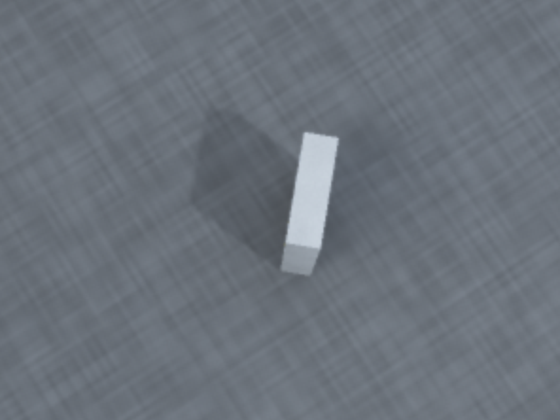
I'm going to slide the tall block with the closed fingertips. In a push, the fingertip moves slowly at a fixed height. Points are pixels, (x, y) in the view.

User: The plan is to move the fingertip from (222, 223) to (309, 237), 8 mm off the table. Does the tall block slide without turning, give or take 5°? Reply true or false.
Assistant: false
